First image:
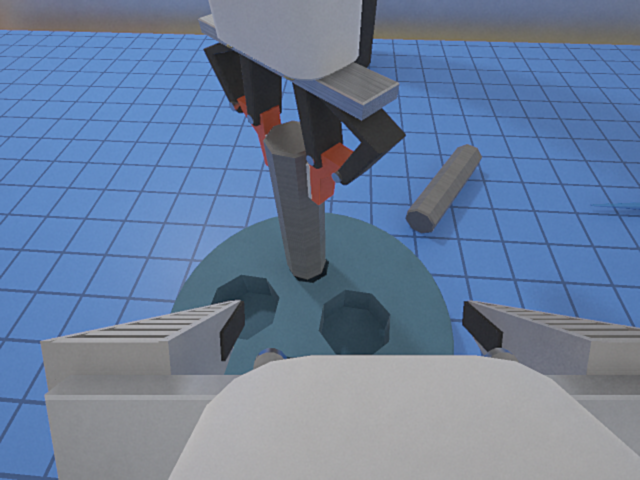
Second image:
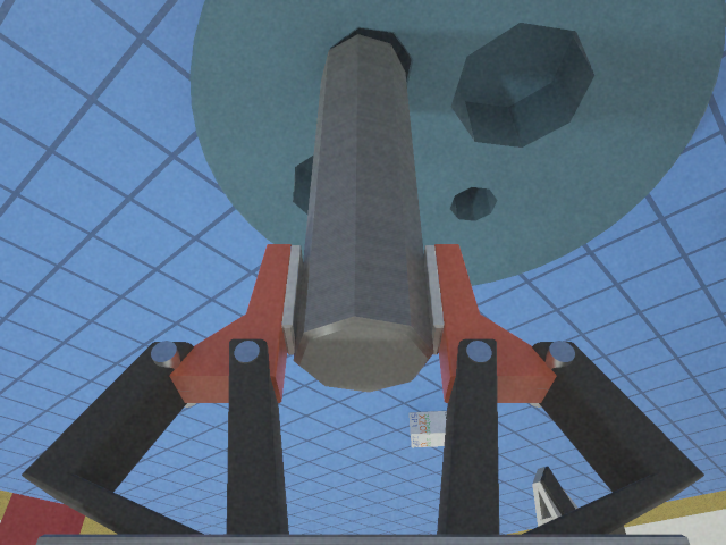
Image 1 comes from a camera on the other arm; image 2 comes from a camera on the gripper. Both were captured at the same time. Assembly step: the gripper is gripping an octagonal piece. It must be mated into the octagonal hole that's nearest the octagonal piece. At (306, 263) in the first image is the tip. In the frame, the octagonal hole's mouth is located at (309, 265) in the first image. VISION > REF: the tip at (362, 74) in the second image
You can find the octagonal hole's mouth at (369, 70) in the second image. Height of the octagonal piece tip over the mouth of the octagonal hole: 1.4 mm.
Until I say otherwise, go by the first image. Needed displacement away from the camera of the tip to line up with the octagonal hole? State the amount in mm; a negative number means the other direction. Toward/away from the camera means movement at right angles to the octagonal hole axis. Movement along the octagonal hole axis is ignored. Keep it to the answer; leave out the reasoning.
-1.3
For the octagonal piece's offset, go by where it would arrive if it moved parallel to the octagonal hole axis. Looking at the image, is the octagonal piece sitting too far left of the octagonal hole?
Yes
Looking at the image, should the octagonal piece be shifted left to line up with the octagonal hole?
No
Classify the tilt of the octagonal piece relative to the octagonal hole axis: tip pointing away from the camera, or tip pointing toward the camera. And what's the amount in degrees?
0°
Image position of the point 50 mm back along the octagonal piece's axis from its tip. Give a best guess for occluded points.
(302, 219)
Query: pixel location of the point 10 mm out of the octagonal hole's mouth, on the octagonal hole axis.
(308, 258)
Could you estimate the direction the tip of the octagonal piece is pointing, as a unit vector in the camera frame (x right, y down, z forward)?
[0.01, 0.60, 0.80]
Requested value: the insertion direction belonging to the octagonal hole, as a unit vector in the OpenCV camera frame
[0.01, 0.60, 0.80]
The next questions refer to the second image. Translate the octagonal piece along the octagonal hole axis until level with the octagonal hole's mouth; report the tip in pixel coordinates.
(362, 72)
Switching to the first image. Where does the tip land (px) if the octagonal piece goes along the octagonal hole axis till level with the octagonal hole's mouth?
(306, 264)
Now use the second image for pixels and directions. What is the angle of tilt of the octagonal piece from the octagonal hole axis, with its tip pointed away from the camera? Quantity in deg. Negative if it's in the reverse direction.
0
